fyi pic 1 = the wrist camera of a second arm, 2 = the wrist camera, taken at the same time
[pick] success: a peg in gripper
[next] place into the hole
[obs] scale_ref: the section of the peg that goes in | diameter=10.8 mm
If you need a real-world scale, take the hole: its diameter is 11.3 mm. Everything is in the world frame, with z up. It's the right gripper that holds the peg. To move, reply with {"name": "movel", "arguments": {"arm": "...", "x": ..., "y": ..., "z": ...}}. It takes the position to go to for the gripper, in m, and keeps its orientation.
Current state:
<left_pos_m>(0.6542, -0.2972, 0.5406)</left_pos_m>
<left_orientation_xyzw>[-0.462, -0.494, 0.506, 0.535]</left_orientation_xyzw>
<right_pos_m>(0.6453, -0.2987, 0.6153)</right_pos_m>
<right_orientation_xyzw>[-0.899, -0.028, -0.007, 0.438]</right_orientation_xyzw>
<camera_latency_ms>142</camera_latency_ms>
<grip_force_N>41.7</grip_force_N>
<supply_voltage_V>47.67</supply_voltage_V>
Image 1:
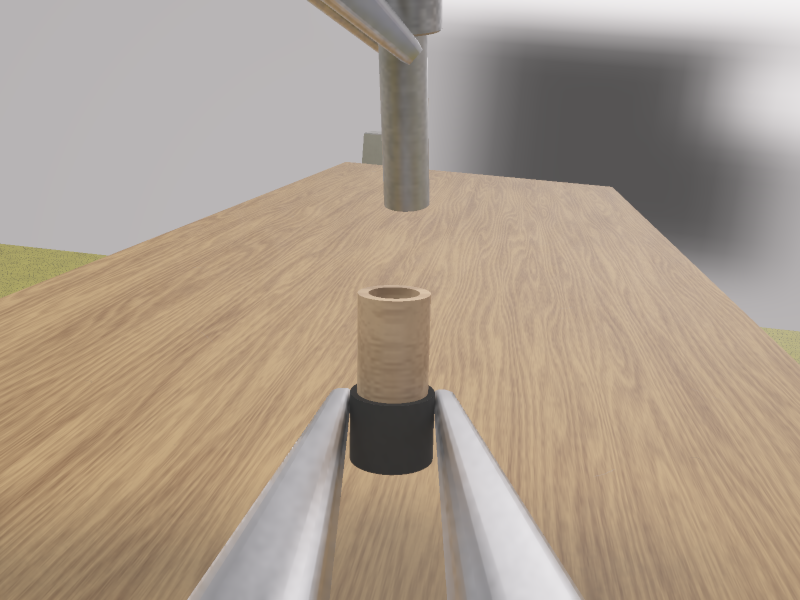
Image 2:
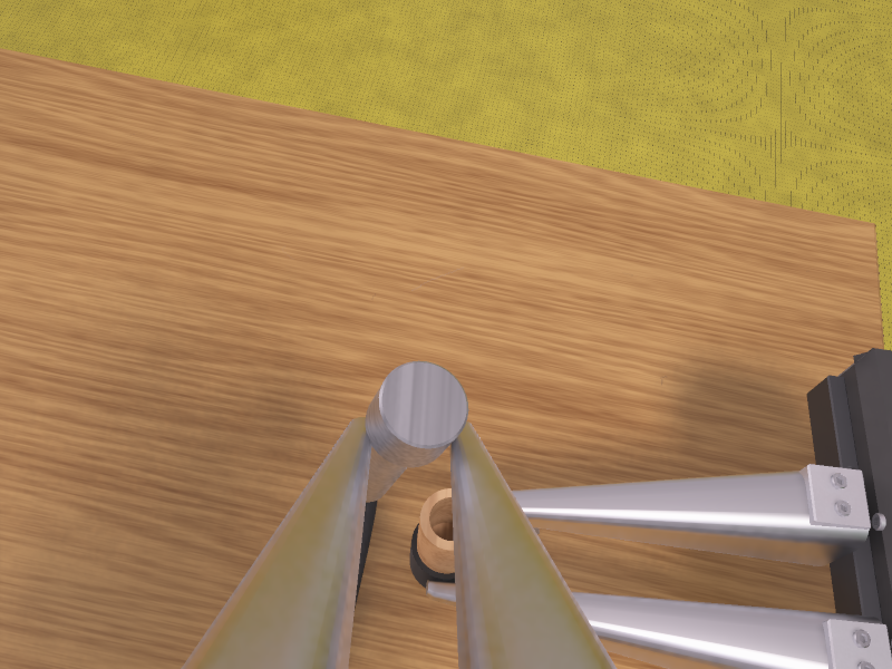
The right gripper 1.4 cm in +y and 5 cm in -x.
{"name": "movel", "arguments": {"arm": "right", "x": 0.5953, "y": -0.2847, "z": 0.6153}}
